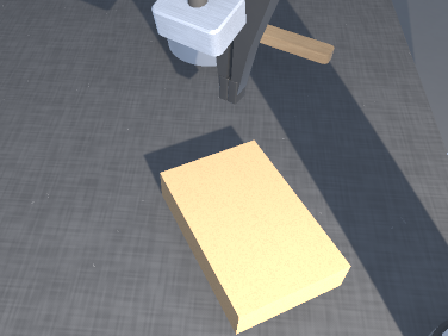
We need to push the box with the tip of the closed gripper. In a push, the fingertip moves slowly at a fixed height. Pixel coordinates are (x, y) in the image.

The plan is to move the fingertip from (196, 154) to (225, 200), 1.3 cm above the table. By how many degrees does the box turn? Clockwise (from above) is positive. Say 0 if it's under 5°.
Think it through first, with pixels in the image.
In the image, it goes mostly down.
The center of mass is at (246, 226).
The push's line passes through the center of mass.
Pushing down, through the center of mass, slides it with almost no turn.
Answer: 0
